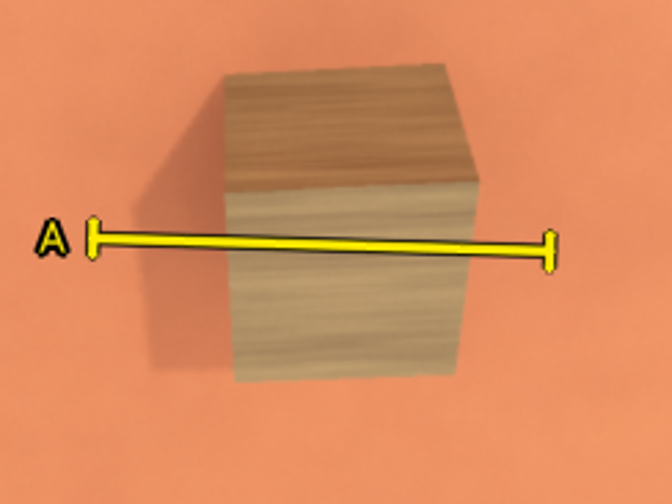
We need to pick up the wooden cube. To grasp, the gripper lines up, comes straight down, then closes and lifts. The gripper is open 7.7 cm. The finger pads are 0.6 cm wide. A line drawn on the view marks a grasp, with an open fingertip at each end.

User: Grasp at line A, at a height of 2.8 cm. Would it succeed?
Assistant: Yes.
